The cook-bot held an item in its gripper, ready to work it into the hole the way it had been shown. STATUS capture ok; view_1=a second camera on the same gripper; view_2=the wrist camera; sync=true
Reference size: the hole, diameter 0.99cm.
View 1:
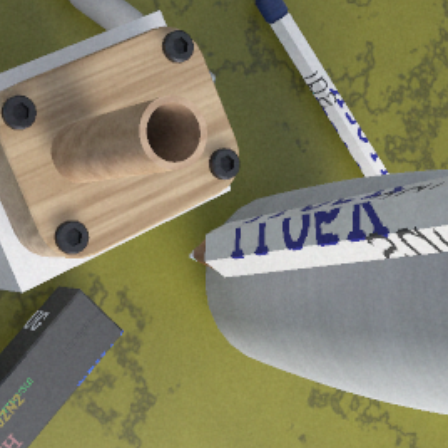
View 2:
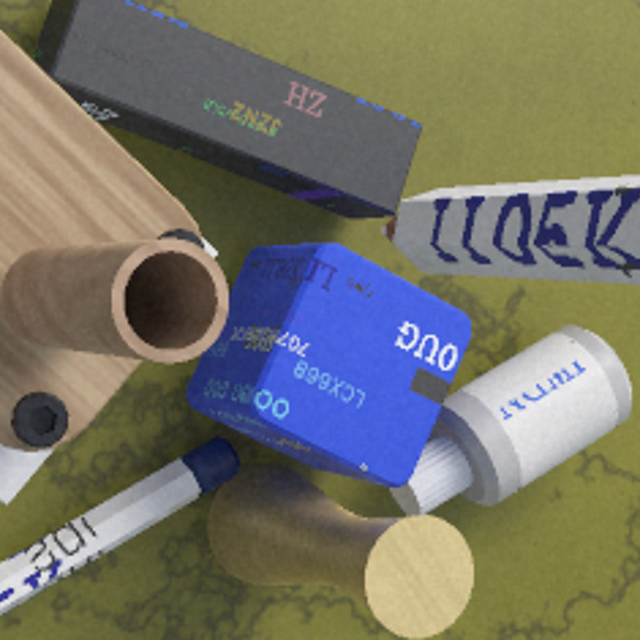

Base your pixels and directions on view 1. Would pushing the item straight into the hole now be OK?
No. Tilt the item's rear end 5.0° toward the bottom of the picture, pivoting on its leading end. Shift the item 20 mm toward the top of the picture and 3 mm further from the camera. Then guide it straight in.
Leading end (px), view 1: (191, 255)
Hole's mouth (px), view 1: (173, 132)
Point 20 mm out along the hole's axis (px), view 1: (231, 120)
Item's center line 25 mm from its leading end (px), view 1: (275, 241)
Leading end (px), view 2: (385, 230)
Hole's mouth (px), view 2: (170, 300)
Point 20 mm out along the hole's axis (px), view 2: (246, 303)
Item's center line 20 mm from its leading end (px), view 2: (470, 230)
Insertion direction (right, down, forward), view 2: [-0.38, 0.03, 0.93]
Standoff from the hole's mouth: 10 mm
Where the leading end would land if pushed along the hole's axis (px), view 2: (344, 233)
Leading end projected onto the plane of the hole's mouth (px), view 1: (166, 254)
